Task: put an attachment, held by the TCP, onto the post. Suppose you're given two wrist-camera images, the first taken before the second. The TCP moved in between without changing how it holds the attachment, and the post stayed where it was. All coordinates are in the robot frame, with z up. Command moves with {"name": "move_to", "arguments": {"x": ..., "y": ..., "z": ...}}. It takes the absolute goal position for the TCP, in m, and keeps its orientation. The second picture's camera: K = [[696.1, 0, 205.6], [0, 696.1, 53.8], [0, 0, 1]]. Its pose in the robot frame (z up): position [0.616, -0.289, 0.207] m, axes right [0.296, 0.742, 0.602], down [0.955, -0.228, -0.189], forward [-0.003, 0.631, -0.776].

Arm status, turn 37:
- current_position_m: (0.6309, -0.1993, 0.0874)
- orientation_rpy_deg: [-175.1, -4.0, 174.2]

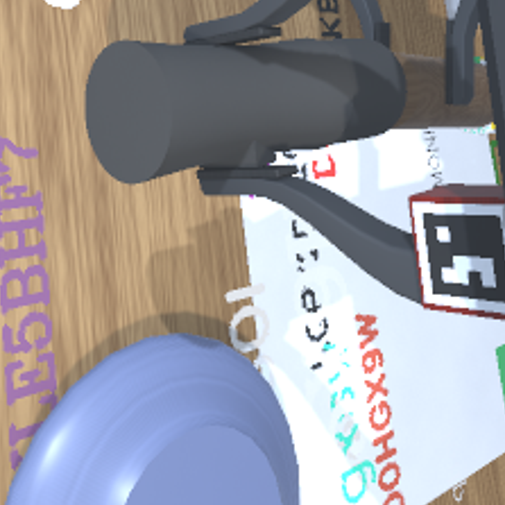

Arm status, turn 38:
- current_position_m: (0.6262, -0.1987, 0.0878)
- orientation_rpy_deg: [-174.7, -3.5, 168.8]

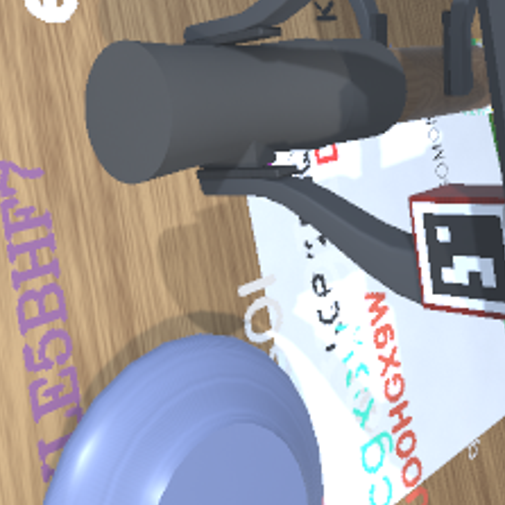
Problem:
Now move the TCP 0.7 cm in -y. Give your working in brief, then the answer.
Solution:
Now at (0.6262, -0.1987, 0.0878)
Move by (0.0000, -0.0070, 0.0000)
x: 0.6262 + 0.0000 = 0.6262
y: -0.1987 - 0.0070 = -0.2057
z: 0.0878 + 0.0000 = 0.0878
Final answer: {"name": "move_to", "arguments": {"x": 0.6262, "y": -0.2057, "z": 0.0878}}

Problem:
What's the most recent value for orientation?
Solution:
[-174.7, -3.5, 168.8]

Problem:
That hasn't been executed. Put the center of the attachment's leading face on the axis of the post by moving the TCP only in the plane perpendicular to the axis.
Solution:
{"name": "move_to", "arguments": {"x": 0.6264, "y": -0.1987, "z": 0.0876}}

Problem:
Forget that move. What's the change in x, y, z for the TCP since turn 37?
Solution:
(-0.0047, 0.0006, 0.0004)
